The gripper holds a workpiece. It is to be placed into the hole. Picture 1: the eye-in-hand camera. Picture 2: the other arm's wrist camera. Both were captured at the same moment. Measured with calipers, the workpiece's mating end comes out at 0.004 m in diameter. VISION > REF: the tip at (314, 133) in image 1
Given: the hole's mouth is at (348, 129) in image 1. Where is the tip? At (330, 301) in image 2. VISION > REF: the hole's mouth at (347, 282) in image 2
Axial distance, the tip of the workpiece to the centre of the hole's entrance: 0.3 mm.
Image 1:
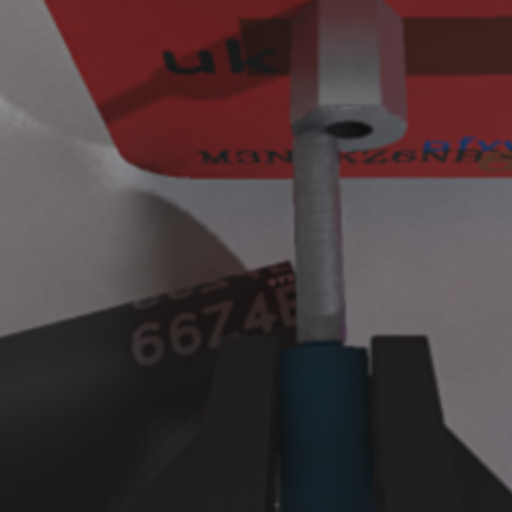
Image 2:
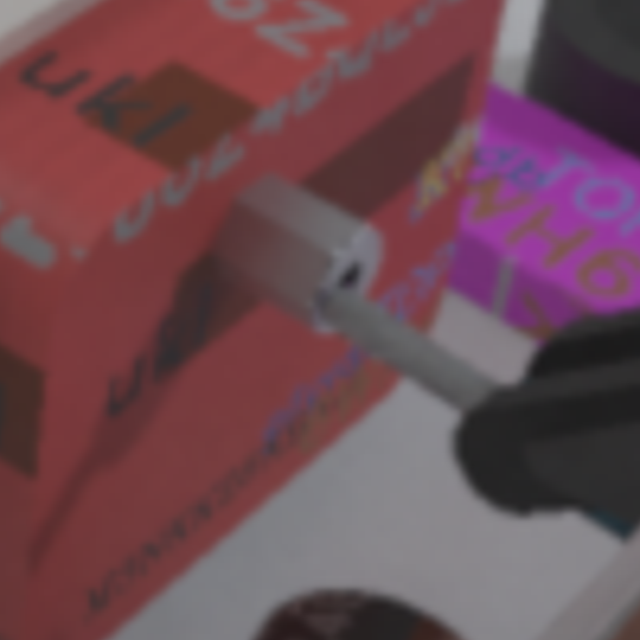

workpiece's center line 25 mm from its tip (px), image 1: (325, 445)
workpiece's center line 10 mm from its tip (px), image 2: (424, 362)
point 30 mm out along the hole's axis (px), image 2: (638, 448)
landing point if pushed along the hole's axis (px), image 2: (327, 299)
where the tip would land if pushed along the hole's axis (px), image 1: (314, 130)
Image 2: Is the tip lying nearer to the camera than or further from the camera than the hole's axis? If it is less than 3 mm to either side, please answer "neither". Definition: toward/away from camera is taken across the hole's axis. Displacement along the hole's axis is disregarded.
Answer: neither
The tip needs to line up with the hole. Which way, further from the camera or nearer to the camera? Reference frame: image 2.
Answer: further
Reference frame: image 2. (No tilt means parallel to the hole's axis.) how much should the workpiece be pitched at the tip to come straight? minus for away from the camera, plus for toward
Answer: -5°
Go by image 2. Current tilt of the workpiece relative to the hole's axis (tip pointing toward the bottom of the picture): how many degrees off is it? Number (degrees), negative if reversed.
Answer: -3
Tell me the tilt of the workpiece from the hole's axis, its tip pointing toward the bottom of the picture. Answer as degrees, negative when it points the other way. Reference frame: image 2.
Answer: -3
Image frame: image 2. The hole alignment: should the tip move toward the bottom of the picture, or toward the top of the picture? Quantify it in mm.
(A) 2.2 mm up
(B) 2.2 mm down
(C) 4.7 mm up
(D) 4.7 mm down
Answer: A
